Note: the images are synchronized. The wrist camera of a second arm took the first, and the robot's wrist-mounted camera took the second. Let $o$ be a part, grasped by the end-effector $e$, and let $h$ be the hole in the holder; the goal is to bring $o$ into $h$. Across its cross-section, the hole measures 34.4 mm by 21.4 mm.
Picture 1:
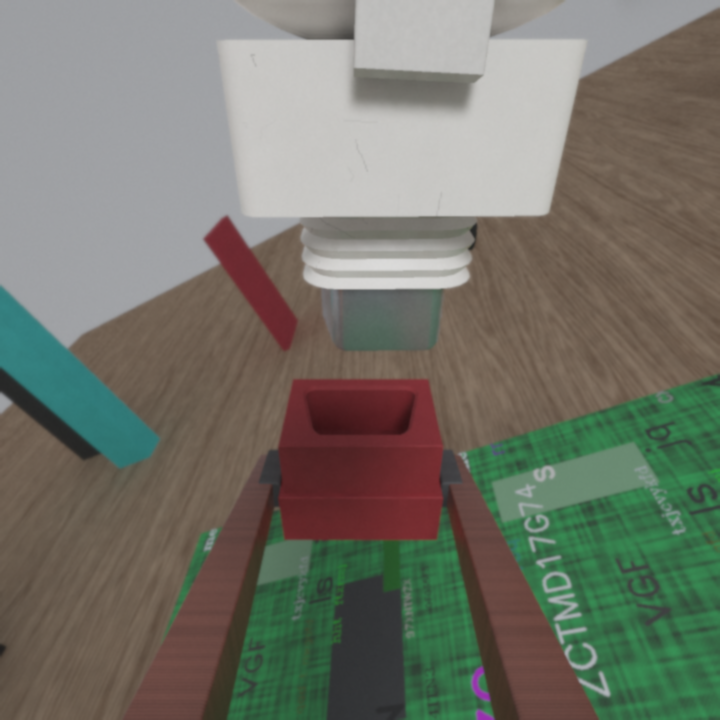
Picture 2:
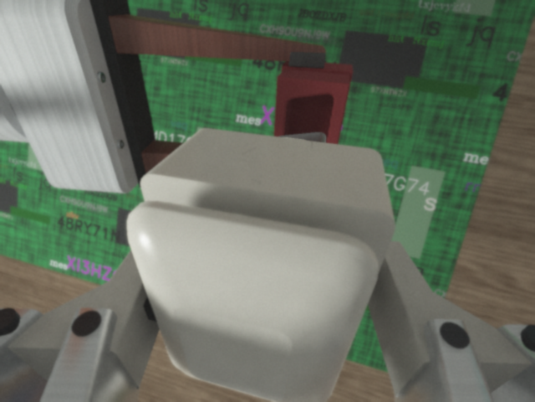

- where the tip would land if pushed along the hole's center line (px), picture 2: (304, 141)
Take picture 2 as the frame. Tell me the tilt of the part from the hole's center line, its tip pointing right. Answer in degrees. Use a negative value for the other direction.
1
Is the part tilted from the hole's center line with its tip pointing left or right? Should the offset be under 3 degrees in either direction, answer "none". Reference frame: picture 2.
none
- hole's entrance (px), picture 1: (360, 408)
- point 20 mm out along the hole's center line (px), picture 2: (301, 146)
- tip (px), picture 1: (383, 331)
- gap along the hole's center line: 26.8 mm
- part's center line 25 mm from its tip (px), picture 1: (386, 240)
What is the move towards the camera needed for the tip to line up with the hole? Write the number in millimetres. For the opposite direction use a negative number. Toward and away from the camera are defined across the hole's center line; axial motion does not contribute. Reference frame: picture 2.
6.1
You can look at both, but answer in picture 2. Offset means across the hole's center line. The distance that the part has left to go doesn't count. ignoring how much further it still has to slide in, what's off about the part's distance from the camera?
it's too far
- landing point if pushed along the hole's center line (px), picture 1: (381, 409)
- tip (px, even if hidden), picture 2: (296, 166)
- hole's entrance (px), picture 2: (306, 129)
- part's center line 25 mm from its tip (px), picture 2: (285, 200)
